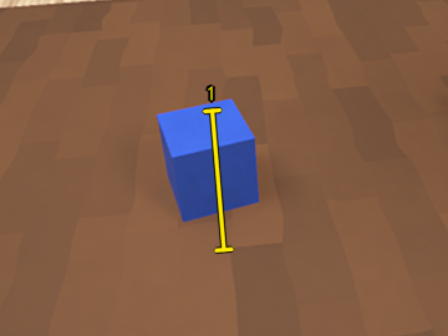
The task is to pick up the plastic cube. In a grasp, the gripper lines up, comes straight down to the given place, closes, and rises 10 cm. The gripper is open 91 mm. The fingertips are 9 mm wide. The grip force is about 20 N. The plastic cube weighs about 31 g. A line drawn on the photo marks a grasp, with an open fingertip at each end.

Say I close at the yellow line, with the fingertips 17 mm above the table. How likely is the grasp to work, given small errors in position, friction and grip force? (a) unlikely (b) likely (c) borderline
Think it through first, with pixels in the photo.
Open fingertips: [212, 110] and [223, 249]
Way in: clear.
The fingers overlap it by 15 mm from their tips.
Width at the pads: 33 mm
Once gripped, the pads press on it about 5° from head-on.
Weight: about 31 g
Center of mass: [208, 158], 4 mm horizontally from the middle of where it's gripped
The pads can hold that.
Answer: b
